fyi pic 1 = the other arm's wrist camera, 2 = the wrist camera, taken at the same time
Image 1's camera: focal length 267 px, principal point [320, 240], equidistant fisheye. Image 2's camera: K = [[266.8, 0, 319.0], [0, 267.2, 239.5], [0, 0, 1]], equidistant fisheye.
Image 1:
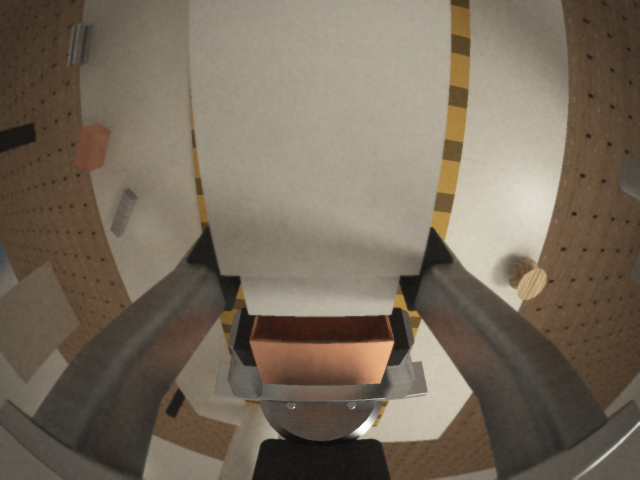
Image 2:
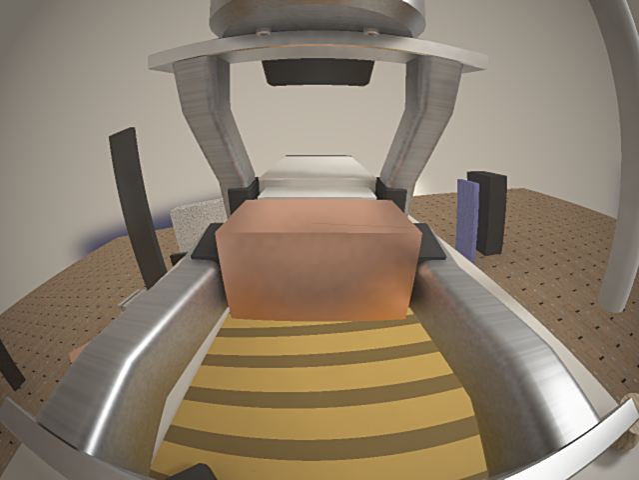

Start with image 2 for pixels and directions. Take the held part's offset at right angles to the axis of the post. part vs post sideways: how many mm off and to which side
0.6 mm, right
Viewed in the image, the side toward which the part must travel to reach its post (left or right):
Left
